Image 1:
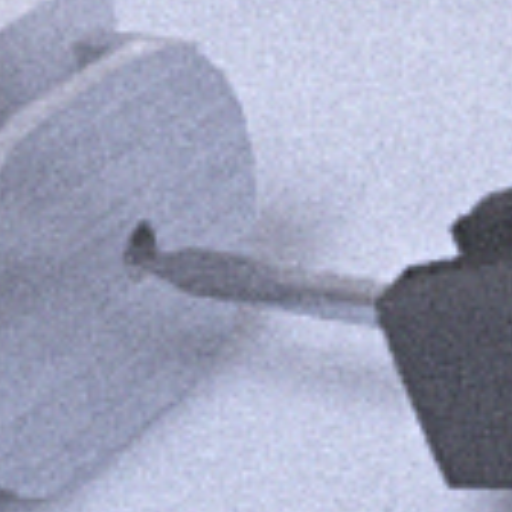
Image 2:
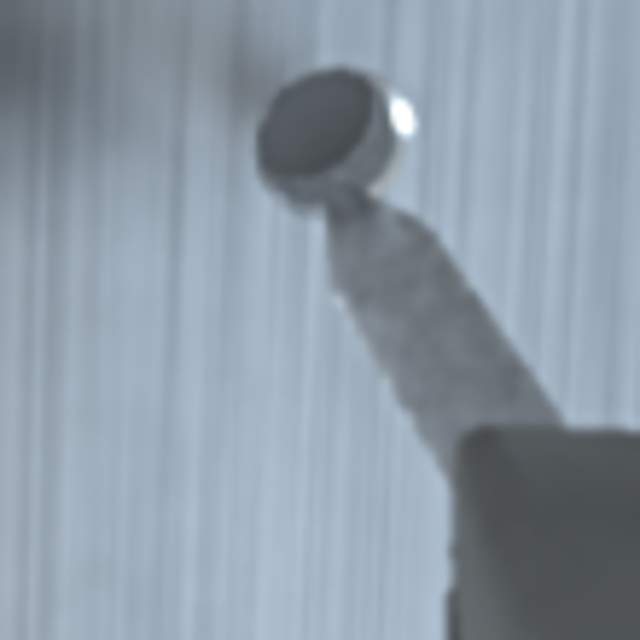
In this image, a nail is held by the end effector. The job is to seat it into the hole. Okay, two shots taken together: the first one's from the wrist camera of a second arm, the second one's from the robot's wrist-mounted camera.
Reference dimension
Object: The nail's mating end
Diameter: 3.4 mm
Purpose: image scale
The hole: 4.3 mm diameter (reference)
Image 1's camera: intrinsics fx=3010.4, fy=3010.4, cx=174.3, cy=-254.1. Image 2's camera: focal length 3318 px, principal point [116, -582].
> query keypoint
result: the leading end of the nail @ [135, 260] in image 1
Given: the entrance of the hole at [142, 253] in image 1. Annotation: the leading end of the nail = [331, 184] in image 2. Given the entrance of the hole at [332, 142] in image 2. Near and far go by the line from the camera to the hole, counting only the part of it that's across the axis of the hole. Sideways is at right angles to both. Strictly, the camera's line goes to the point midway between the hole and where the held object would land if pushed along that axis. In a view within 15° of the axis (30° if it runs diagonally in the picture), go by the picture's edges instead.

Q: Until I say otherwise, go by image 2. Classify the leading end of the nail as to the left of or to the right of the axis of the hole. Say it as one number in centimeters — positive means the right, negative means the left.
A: -0.08
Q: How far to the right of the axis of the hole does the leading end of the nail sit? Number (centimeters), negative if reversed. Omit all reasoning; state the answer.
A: -0.08
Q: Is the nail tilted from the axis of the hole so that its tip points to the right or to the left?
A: Right
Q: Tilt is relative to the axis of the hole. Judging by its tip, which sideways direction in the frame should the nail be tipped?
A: Left
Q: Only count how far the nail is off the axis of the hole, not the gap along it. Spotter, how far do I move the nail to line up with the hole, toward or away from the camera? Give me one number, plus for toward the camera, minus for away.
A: +0.9 mm
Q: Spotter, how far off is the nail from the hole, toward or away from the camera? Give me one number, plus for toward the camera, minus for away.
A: -0.9 mm
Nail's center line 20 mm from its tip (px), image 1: [369, 302]
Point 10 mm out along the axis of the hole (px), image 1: [260, 273]
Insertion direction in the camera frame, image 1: [-0.83, -0.05, 0.55]
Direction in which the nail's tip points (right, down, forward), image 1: [-0.80, -0.04, 0.59]
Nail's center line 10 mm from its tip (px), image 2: [443, 355]
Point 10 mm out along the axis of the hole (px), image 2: [454, 291]
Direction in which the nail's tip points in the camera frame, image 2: [-0.24, -0.24, 0.94]
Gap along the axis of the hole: 0.02 cm
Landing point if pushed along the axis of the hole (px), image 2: [329, 182]
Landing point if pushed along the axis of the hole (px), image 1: [133, 259]
